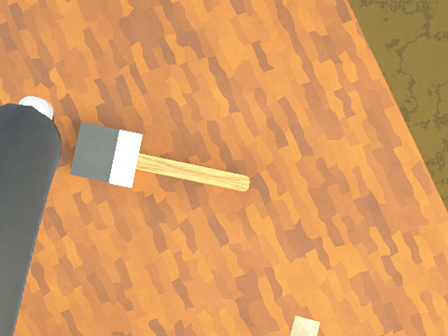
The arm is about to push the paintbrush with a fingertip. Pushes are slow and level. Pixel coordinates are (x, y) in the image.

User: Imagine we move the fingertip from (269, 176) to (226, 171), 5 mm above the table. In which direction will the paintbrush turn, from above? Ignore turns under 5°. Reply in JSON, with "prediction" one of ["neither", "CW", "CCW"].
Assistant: {"prediction": "neither"}
